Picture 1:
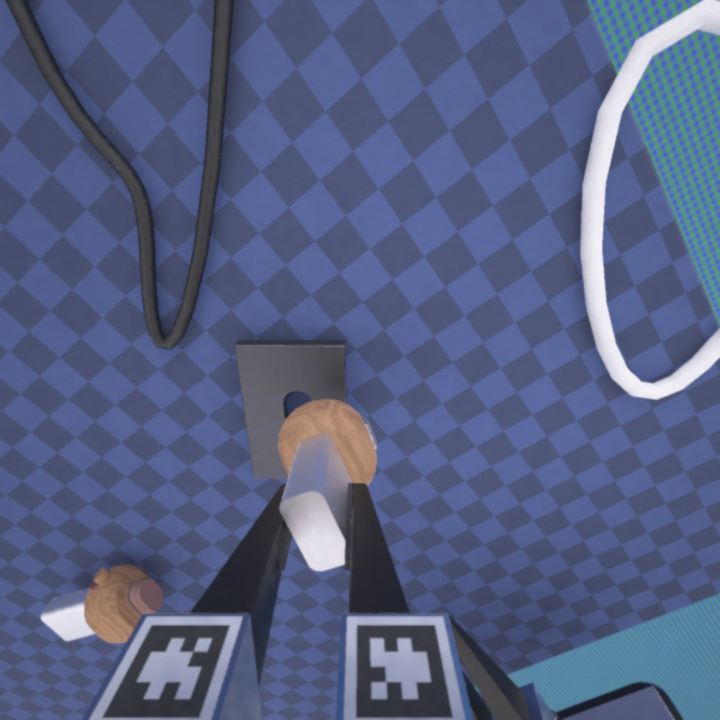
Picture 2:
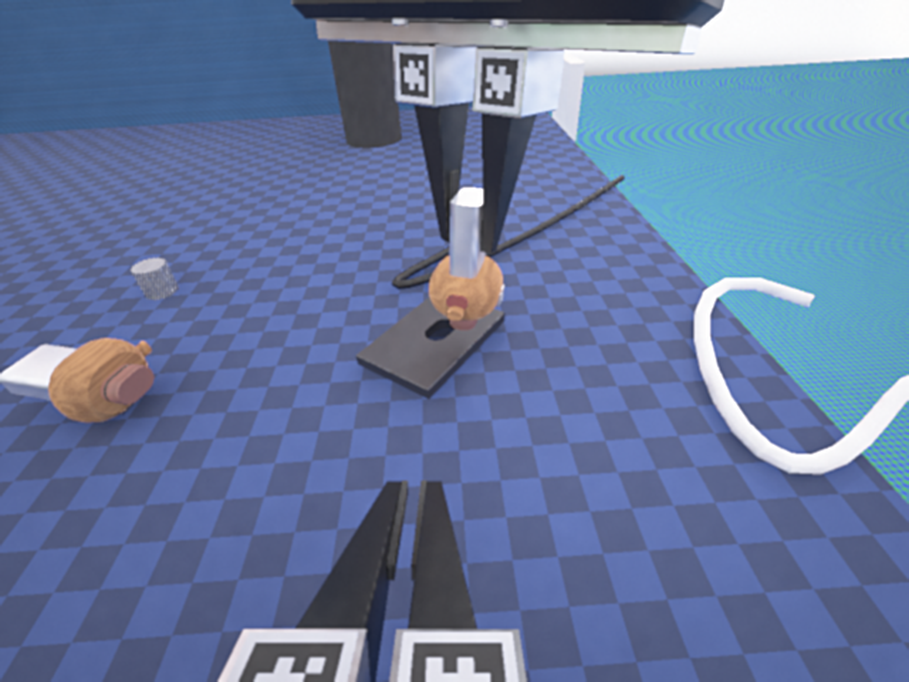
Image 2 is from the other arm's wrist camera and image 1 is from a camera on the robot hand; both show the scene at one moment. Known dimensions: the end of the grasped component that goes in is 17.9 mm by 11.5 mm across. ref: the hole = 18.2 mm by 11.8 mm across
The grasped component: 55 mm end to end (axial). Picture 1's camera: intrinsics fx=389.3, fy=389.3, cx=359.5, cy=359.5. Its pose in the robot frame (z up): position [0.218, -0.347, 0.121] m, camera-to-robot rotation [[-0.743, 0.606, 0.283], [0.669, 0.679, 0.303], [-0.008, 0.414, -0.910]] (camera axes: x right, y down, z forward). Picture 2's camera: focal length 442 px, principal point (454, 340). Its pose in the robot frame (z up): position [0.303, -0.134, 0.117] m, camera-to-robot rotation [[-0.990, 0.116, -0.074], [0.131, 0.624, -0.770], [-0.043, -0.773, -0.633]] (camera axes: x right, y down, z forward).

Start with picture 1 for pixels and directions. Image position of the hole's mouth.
(298, 410)
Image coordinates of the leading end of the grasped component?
(331, 427)
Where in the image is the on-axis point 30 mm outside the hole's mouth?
(284, 458)
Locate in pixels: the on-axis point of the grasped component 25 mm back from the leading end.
(326, 463)
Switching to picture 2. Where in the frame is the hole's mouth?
(440, 329)
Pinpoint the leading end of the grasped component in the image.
(464, 320)
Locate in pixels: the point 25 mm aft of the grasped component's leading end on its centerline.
(467, 269)
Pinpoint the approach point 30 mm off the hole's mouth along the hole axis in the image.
(436, 275)
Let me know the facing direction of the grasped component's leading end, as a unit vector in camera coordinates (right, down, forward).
[-0.03, 0.83, 0.56]
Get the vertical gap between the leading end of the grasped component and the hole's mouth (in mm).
11 mm
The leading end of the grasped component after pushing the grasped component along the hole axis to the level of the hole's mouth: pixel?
(465, 339)
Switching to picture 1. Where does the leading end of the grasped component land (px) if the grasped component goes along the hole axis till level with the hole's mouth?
(333, 411)
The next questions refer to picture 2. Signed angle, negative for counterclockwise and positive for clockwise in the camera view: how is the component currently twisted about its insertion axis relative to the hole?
-21°
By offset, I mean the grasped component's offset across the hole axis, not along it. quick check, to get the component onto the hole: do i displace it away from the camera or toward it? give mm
away from the camera, 9 mm
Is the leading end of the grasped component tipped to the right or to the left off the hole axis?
Left
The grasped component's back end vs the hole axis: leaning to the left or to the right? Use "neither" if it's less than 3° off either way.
Right
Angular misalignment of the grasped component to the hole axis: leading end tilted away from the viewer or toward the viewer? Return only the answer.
Toward
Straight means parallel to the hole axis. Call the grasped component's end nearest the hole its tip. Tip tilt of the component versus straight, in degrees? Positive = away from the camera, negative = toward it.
-5°
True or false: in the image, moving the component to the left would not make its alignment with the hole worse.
True
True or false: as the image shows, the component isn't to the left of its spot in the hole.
True
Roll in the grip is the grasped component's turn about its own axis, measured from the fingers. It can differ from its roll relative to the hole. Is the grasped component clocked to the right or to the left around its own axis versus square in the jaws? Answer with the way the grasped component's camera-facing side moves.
Right
